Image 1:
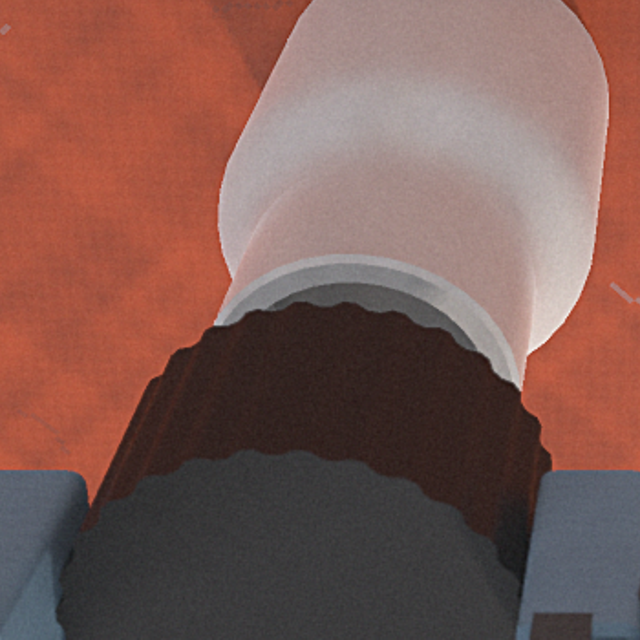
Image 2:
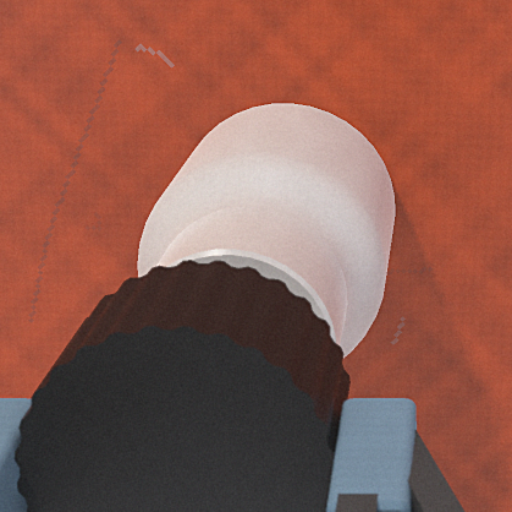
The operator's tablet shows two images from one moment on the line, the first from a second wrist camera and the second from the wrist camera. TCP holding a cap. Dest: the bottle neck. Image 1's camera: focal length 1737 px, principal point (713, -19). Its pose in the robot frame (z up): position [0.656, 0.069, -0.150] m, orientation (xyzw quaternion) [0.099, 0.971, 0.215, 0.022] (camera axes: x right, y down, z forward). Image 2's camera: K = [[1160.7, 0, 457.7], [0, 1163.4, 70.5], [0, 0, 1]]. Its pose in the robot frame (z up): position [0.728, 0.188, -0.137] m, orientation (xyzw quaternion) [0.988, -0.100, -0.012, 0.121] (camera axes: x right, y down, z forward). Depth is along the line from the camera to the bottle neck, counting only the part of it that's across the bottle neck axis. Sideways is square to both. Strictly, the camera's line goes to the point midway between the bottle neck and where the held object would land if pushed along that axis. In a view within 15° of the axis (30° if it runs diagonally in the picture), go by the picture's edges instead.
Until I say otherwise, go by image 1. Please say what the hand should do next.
It's lined up and straight, so push it straight on.
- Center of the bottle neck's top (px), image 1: (360, 391)
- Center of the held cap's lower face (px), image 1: (342, 475)
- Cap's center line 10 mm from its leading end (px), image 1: (308, 592)
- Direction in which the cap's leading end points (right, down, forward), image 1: [0.00, -0.42, 0.91]
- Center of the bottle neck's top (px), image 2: (230, 349)
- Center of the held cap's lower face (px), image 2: (209, 392)
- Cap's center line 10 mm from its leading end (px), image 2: (185, 450)
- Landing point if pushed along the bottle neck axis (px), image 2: (226, 349)
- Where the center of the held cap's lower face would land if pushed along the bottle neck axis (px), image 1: (366, 391)
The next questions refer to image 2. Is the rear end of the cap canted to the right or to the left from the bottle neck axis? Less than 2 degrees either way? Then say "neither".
neither
